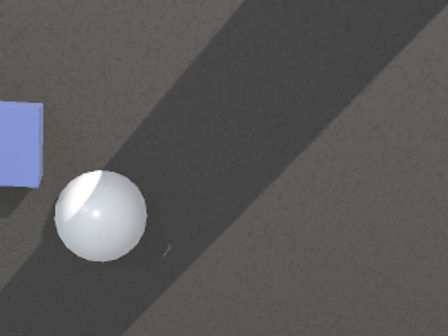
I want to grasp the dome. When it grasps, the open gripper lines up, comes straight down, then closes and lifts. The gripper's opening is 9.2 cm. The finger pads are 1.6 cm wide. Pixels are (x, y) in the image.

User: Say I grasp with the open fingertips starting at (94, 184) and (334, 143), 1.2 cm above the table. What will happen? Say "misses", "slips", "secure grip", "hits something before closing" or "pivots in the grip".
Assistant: hits something before closing
